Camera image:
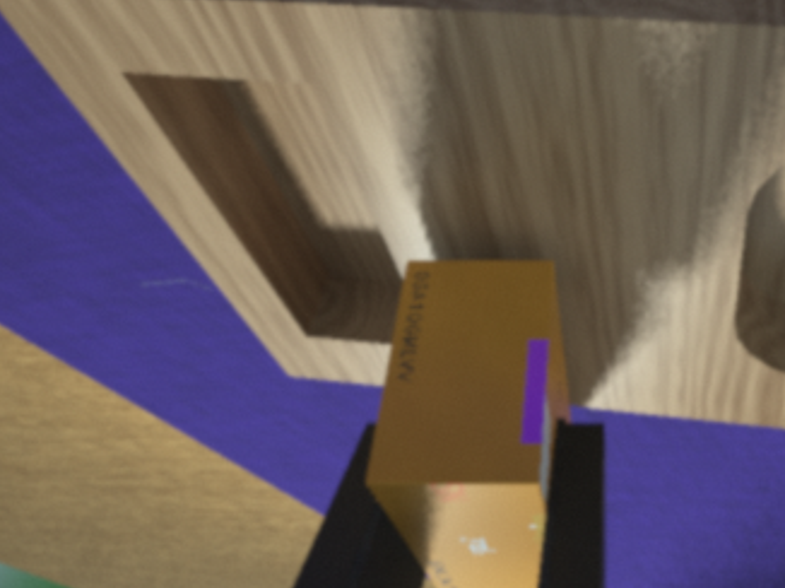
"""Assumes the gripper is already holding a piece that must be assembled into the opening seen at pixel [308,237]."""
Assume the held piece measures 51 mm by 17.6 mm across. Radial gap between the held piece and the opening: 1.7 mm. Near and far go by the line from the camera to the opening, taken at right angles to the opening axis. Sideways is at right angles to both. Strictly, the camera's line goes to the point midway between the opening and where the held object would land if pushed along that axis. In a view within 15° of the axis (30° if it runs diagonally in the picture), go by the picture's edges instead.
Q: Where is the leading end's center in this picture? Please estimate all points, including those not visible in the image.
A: x=504, y=361
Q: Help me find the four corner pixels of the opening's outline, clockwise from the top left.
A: x=120, y=72, x=312, y=83, x=435, y=349, x=306, y=336
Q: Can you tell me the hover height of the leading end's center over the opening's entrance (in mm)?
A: 3.0
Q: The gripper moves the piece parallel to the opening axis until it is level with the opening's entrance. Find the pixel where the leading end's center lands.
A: x=508, y=343
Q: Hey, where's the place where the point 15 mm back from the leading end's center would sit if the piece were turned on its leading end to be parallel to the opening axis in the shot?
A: x=479, y=460
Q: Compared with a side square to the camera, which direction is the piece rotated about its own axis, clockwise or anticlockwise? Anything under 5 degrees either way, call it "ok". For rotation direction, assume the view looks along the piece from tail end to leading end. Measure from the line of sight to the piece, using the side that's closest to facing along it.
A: Anticlockwise
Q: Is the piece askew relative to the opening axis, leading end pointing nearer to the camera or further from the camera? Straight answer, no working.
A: Further
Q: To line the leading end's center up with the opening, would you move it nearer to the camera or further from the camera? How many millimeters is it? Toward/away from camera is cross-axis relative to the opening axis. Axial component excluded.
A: 12.2 mm nearer
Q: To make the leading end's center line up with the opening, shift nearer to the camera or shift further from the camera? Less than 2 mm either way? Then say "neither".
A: Nearer
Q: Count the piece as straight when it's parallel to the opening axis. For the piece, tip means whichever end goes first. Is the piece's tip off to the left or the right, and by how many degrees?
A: The left, 7.1°
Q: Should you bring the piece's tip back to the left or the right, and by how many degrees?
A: The right, 7.1°
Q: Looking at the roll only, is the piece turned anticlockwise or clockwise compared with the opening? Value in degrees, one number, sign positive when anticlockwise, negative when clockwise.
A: -2.8
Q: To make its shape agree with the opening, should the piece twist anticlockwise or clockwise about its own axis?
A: Anticlockwise
